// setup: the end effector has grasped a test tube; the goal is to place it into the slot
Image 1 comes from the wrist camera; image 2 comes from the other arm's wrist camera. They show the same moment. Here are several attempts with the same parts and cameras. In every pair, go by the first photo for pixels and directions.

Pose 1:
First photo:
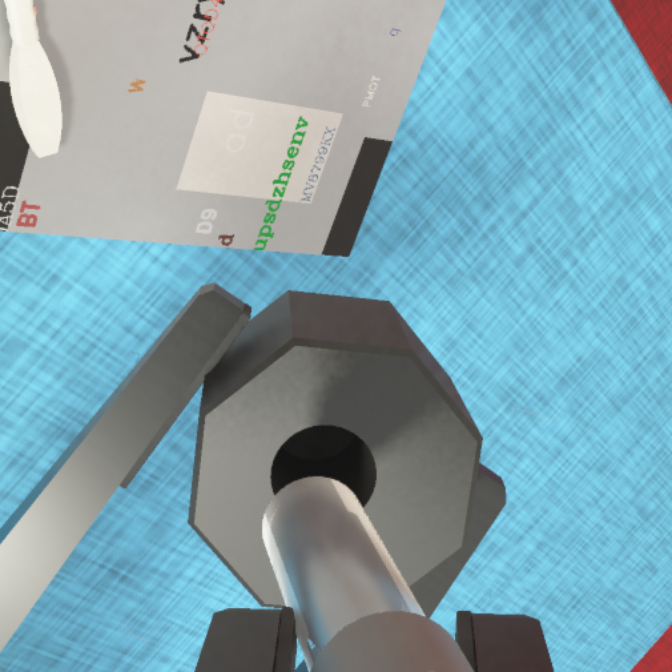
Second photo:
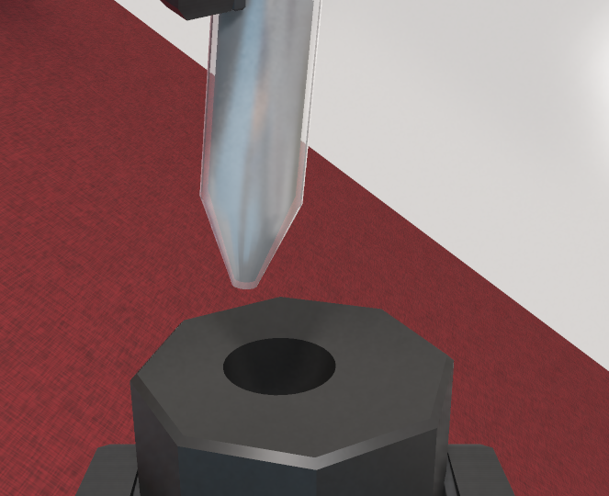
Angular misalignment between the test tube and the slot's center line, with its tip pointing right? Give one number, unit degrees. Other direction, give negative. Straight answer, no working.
-7
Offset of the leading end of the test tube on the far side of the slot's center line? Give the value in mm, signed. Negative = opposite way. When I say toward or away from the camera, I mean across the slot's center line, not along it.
-2.2
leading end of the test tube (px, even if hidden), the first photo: (298, 493)

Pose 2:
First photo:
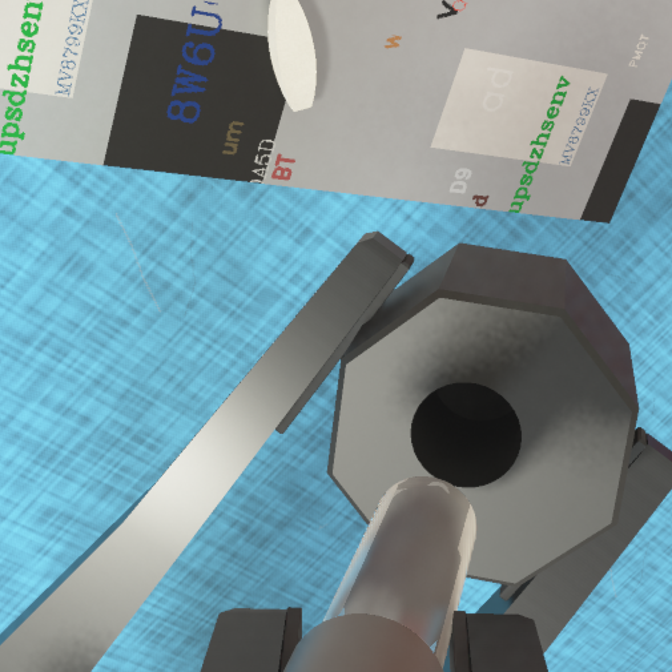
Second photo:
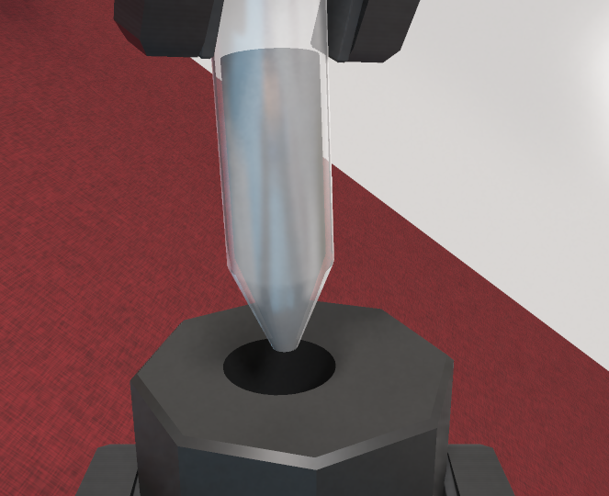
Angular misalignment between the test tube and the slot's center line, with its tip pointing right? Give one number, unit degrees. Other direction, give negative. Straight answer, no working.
2
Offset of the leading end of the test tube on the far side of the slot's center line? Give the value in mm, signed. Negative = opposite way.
6.0
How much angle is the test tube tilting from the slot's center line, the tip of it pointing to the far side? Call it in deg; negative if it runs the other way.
1
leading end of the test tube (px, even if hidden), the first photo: (436, 493)
